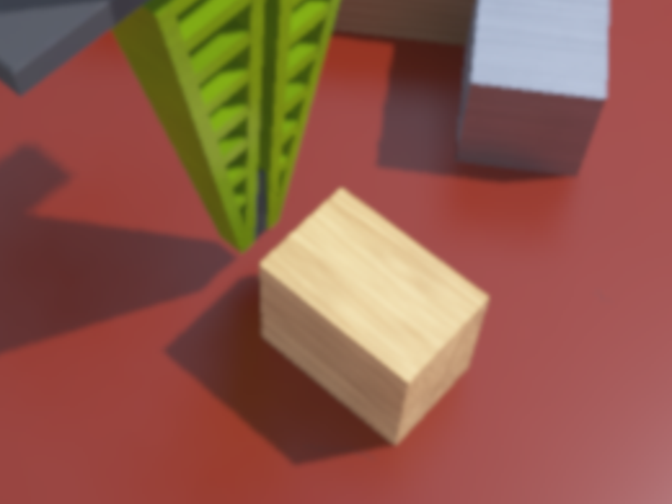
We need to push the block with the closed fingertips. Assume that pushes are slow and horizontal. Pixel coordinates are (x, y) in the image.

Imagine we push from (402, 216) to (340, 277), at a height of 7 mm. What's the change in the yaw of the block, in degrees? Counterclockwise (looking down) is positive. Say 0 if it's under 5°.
30
